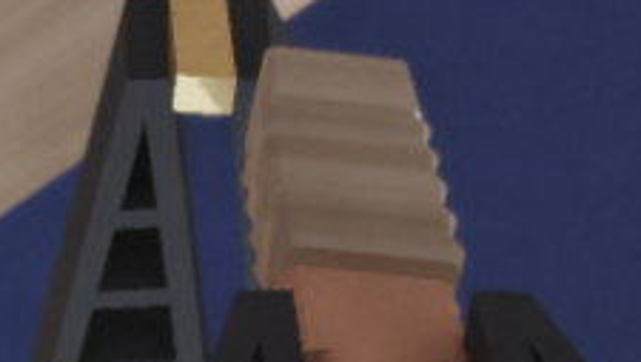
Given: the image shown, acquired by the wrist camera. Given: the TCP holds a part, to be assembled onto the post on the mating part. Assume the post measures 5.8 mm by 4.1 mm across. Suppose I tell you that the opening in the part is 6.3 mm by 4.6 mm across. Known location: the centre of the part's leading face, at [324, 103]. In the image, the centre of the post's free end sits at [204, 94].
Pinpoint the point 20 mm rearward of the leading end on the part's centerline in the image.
[349, 229]
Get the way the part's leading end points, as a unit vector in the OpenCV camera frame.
[0.04, -0.56, 0.83]
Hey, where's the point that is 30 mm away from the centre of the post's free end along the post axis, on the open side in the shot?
[225, 290]
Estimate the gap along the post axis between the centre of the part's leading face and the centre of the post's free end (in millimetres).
1.9 mm
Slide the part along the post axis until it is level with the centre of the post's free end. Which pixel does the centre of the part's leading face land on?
[322, 92]
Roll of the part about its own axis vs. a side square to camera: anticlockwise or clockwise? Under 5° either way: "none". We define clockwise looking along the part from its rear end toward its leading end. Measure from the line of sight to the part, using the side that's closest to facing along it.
Clockwise
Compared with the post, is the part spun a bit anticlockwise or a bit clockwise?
clockwise
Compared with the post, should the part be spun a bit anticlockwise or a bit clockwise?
anticlockwise
